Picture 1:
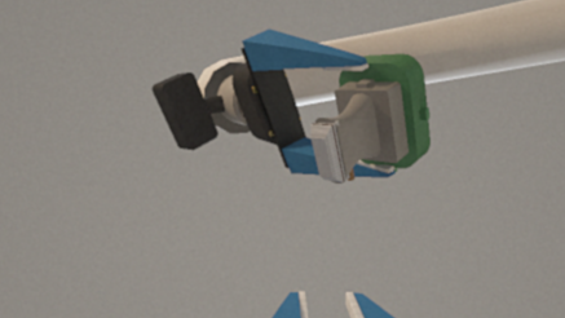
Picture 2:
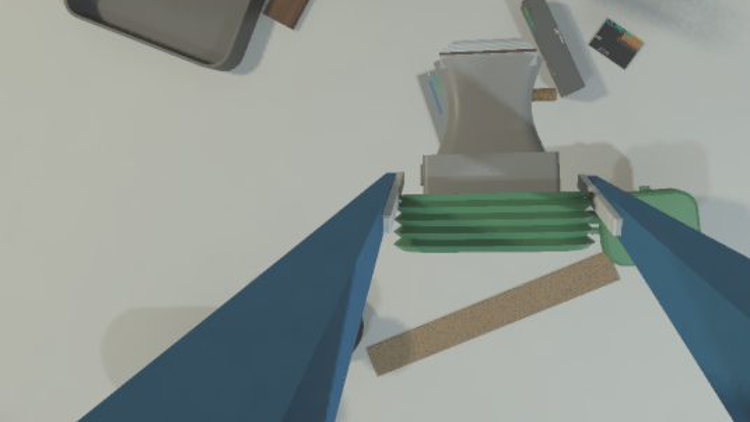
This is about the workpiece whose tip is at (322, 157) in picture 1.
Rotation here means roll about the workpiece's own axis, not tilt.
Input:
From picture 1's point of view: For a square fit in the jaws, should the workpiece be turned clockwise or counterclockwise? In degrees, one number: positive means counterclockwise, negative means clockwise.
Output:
6

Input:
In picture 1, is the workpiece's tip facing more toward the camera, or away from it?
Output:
toward
